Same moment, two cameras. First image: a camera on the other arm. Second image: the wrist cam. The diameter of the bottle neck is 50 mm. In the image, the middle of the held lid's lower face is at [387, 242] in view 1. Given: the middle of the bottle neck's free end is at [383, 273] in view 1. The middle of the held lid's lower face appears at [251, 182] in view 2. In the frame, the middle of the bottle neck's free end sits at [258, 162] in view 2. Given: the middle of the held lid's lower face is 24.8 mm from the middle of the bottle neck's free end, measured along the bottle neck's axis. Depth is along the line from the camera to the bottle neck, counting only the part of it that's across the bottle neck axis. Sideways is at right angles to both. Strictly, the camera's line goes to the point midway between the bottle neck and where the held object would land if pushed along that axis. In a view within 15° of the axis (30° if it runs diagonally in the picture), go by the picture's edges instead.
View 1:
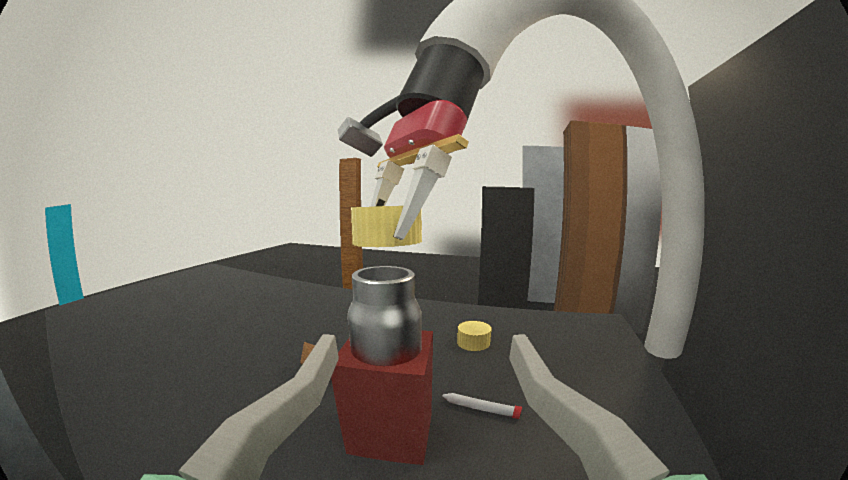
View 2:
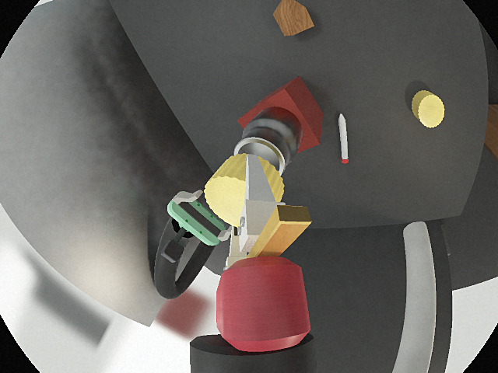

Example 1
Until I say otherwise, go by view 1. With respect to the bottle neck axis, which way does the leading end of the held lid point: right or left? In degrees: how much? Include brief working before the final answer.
Leading end at [387, 242]
20 mm back along its center line: [386, 216]
If it were straight, that would be at [387, 216]
The difference has a component of 0.6 px left
At about 1.29 px/mm, that's 0.6 / 1.29 = 0.5 mm
Its tail end leans asin(0.5 / 20) = 1° that way, so its leading end points right
=> 1° right
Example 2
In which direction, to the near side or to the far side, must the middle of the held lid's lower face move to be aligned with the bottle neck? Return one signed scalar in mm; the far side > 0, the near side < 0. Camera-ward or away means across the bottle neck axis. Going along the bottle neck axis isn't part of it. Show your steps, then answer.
View 1: leading end at [387, 242], bottle neck at [383, 273]
View 2: leading end at [251, 182], bottle neck at [258, 162]
Let g be the gap along the axis, d the offset away from view 1's camera, and s the offset to the right in view 1
s ≈ 3.9 mm
In view 1 it looks 24.1 mm out along the axis: 0.96 g + 0.27 d = 24.1
In view 2 it looks 16.8 mm out along the axis: 0.67 g - 0.73 d + 0.16 s = 16.8
Solving: g = 24.9 mm, d = 0.7 mm
=> -0.7
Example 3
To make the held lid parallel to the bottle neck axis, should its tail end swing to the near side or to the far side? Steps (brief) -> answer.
If it were straight, the held lid would be seen about 80° from end-on
It's seen about 83° from end-on
Its tail end leans 83 - 80 = 3° to the far side, so its leading end points to the near side
=> near side
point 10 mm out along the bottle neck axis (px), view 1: [382, 261]
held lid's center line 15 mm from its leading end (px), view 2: [244, 194]
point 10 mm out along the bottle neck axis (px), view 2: [254, 168]
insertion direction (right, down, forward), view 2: [0.37, -0.67, 0.65]
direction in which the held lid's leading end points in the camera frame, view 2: [0.36, -0.63, 0.69]
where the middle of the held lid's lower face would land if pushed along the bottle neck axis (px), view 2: [261, 164]
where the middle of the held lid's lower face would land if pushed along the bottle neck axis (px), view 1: [388, 273]
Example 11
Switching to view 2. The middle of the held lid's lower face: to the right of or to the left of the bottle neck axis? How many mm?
3.9 mm right
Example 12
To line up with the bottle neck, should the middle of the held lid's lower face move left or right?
left
